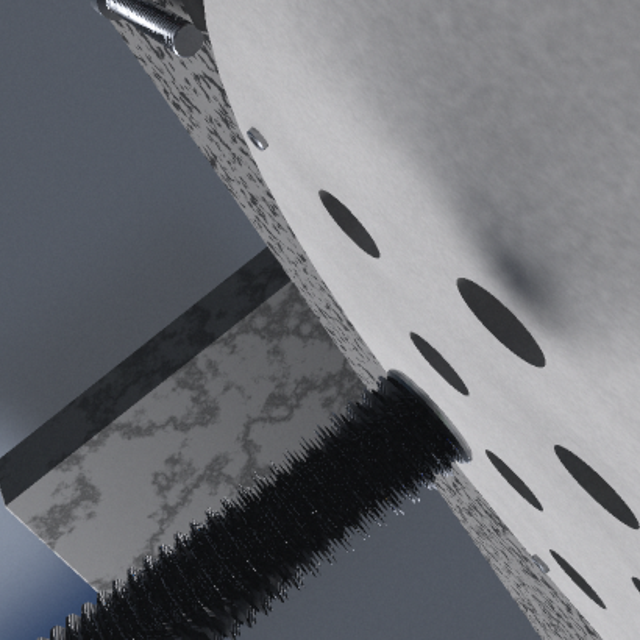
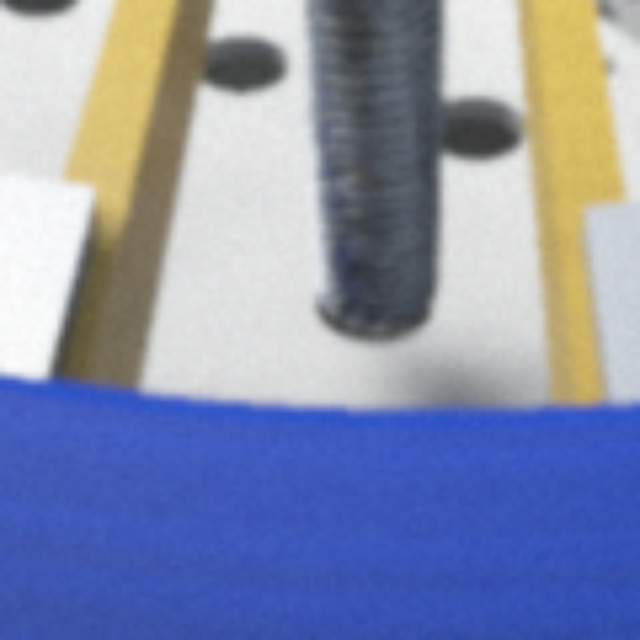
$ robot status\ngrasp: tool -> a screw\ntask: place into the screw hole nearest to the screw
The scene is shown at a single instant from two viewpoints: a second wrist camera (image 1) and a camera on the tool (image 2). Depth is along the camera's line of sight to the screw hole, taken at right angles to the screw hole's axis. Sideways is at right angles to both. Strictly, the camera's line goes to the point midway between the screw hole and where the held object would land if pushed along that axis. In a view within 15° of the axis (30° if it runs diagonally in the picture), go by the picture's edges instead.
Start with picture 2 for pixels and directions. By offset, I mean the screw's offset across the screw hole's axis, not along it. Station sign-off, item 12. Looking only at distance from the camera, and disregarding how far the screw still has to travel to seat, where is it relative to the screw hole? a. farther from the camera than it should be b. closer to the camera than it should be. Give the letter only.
b
